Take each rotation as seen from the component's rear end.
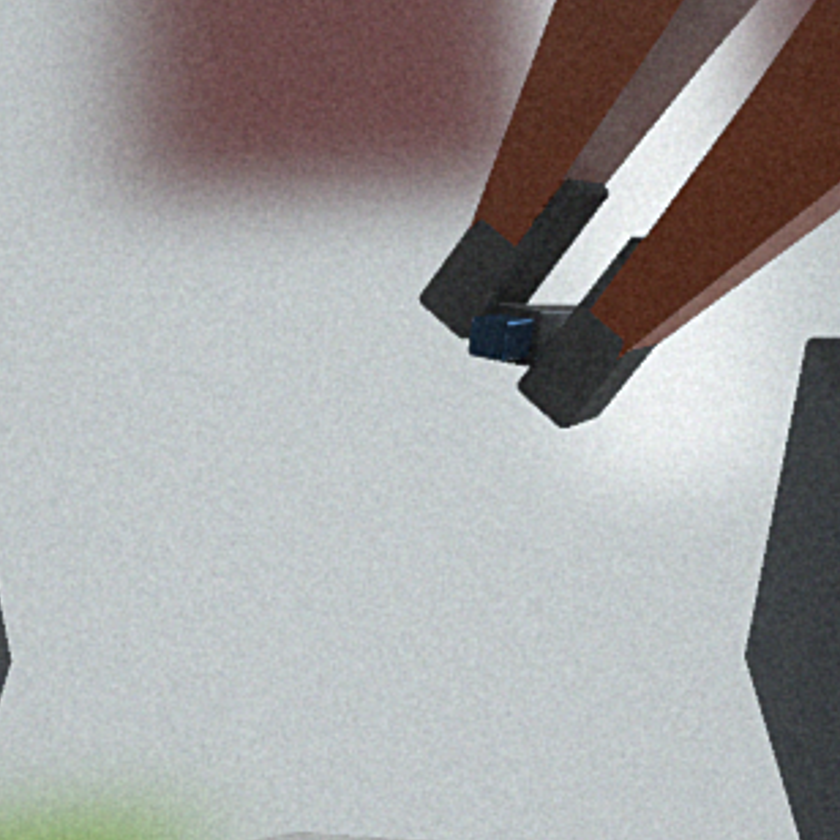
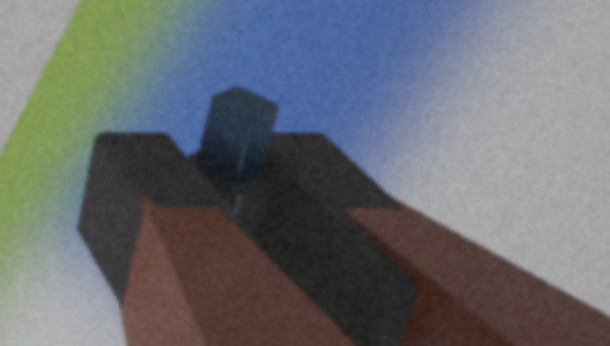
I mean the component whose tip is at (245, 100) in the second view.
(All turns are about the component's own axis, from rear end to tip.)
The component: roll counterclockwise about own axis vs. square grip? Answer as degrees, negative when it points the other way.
-30

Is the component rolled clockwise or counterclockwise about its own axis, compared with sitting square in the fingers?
Clockwise

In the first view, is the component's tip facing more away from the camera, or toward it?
Toward
